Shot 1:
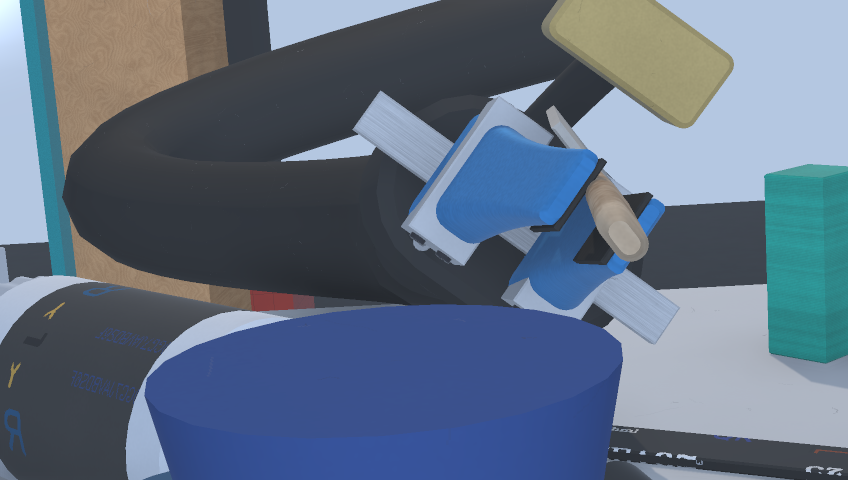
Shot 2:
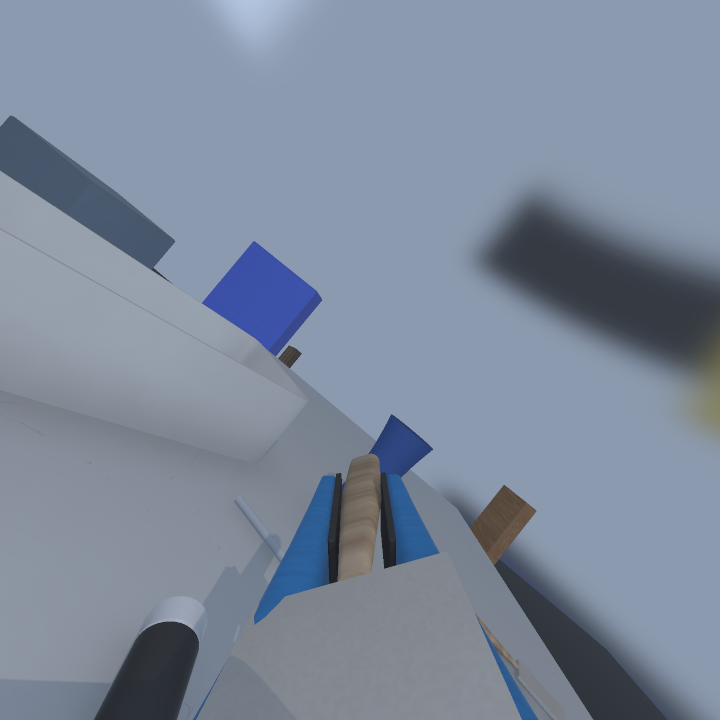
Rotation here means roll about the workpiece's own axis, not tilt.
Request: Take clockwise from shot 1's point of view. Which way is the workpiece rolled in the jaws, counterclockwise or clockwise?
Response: clockwise

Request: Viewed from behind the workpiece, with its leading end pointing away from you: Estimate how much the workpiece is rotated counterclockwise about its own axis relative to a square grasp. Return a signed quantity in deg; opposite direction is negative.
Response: +15.4

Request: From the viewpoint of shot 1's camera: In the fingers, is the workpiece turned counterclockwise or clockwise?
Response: clockwise

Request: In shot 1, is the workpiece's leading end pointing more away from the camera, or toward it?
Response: toward
